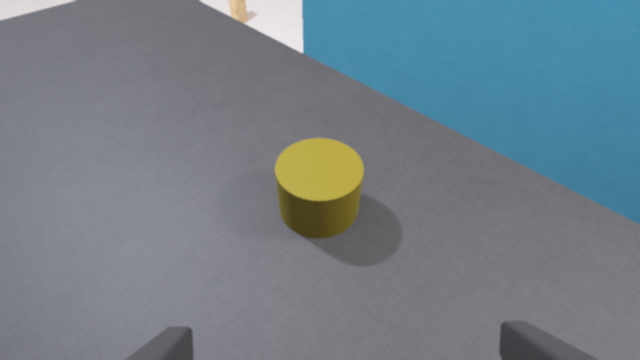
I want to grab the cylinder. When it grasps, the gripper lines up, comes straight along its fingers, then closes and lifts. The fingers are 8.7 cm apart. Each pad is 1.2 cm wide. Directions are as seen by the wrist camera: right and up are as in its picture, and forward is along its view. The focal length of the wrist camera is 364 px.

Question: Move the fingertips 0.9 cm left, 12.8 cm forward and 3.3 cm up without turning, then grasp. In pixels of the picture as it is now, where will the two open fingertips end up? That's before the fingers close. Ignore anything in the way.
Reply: (249, 199) and (386, 198)

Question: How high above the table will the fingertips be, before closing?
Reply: 4.6 cm

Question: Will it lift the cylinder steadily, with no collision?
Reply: No

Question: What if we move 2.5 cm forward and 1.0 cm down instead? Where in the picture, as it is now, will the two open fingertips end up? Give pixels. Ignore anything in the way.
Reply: (217, 340) and (465, 336)

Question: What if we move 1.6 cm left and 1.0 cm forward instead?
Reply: (152, 330) and (434, 325)
